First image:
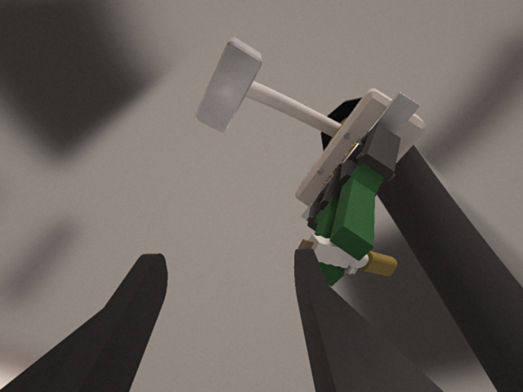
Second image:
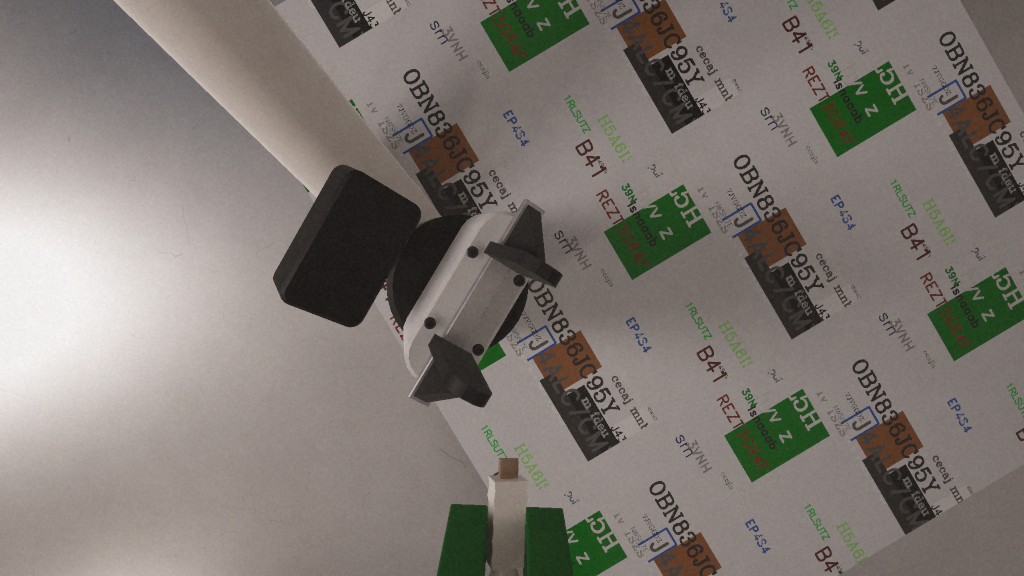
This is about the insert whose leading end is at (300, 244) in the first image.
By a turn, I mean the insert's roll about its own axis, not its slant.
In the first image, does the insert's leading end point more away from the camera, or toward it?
toward
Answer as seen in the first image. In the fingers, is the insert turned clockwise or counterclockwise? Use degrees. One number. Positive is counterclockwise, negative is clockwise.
16
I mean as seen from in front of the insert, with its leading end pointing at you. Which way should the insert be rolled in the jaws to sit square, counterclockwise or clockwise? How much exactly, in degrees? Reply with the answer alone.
clockwise, 16°
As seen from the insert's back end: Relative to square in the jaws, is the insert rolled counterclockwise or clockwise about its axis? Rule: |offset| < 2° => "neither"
clockwise
